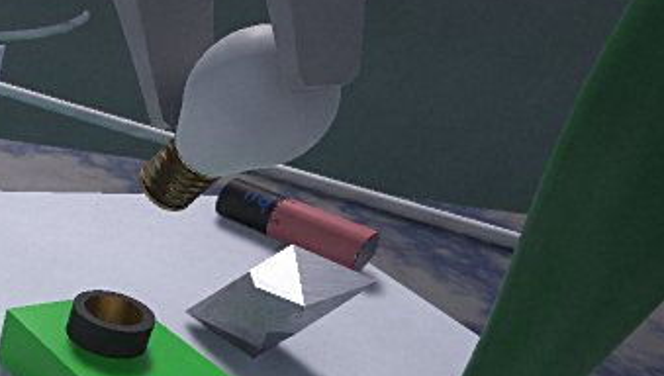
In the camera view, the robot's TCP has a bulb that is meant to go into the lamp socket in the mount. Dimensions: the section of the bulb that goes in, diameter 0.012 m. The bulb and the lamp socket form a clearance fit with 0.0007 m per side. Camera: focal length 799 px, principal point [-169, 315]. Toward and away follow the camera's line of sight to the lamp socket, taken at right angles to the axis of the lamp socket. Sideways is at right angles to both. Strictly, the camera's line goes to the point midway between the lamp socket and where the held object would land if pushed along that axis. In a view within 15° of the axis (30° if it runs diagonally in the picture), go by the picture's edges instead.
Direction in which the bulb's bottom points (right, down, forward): [-0.28, 0.46, 0.84]
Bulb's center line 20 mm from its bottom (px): [232, 123]
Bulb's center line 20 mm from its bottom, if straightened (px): [194, 89]
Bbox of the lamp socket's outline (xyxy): [84, 295, 144, 325]
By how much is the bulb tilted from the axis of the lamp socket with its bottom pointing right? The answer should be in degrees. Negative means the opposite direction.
-23
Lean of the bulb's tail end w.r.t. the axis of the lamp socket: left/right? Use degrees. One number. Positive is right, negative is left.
+23
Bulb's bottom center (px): [163, 188]
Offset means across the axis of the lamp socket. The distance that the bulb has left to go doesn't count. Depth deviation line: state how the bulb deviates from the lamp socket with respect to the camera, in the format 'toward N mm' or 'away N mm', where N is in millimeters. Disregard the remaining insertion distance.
toward 4.0 mm
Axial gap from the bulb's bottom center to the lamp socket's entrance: 31.4 mm
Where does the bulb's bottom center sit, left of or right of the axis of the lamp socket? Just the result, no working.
Right
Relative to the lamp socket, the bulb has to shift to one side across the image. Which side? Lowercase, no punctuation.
left
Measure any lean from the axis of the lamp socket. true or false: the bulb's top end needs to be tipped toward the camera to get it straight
false
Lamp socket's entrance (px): [114, 310]
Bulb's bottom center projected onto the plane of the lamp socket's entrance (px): [121, 320]
